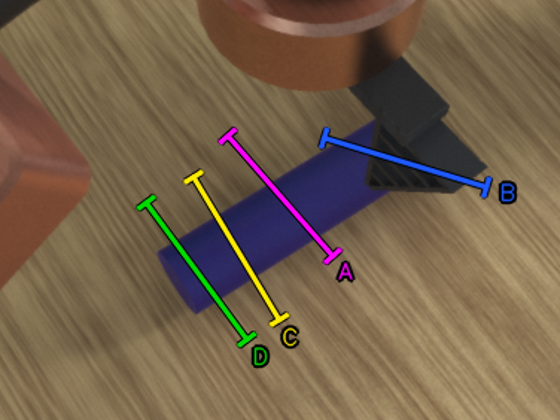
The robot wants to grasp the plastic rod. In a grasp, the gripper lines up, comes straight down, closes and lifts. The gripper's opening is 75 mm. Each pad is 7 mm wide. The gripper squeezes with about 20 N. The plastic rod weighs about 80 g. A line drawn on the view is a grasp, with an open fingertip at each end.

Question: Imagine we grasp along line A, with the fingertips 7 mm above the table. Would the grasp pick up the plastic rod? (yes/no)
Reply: yes
